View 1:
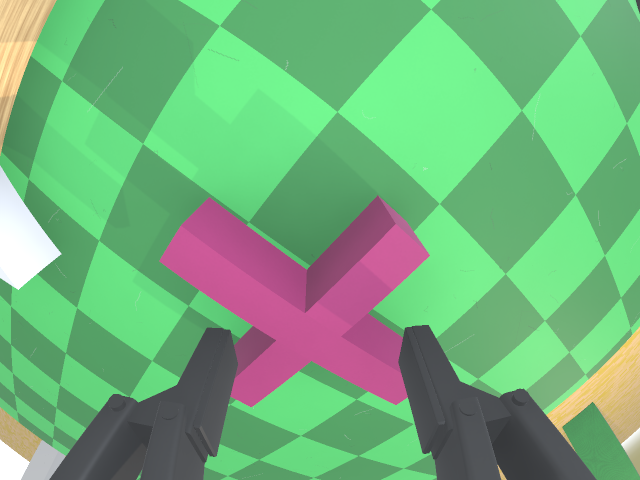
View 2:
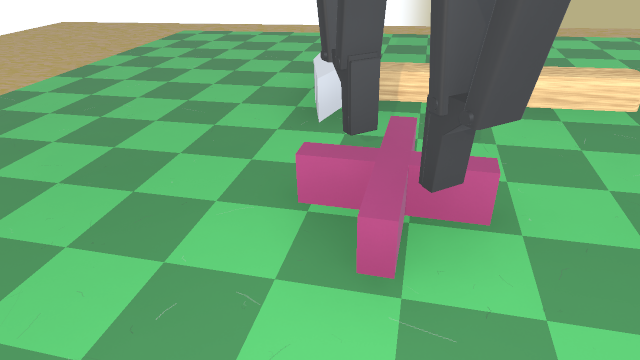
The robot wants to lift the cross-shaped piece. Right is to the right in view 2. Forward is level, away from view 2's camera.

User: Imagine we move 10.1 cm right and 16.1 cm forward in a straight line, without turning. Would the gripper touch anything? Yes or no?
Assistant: No
